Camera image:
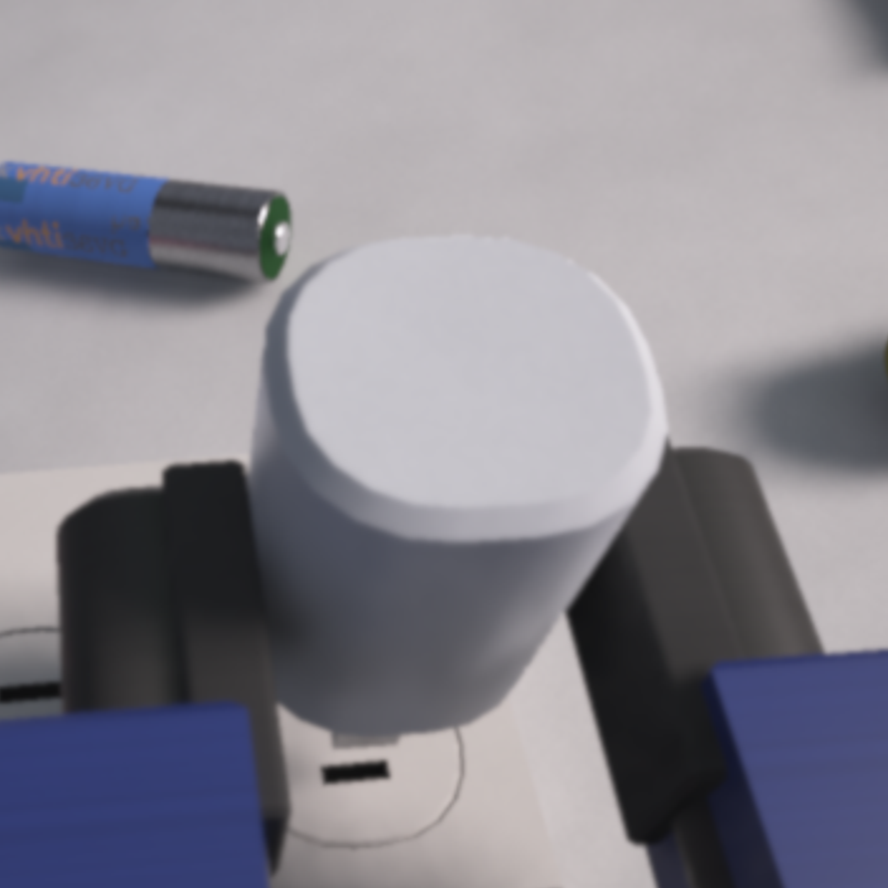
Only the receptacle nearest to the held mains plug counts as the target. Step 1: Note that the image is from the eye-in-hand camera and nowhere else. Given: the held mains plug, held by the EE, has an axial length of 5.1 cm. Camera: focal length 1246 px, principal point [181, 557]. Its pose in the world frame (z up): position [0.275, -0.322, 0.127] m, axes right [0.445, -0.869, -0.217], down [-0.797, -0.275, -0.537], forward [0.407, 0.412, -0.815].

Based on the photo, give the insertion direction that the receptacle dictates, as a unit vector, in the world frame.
[-0.12, 0.18, -0.98]
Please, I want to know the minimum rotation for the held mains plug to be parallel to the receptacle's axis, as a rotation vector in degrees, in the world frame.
[-4, 5, 1]
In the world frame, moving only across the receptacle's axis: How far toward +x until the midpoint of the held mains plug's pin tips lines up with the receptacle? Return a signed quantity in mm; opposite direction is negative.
-0.3
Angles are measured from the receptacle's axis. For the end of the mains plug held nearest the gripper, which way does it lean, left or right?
right
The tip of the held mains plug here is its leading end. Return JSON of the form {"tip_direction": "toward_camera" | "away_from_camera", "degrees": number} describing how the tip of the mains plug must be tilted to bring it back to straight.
{"tip_direction": "toward_camera", "degrees": 5.3}
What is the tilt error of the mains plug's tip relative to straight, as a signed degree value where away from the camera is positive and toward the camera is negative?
+5.3°
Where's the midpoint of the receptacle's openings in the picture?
[344, 716]
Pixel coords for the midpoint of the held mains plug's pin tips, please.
[353, 681]
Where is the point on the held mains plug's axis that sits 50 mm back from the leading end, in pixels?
[462, 377]
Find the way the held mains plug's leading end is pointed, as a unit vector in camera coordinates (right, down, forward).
[-0.02, 0.48, 0.88]
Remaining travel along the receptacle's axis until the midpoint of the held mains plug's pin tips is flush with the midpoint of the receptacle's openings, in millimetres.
7.1 mm
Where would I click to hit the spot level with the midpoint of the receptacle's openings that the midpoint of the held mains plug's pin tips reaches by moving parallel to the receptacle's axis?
[346, 714]
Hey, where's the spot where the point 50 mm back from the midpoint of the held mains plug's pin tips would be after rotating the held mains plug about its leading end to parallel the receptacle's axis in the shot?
[436, 317]
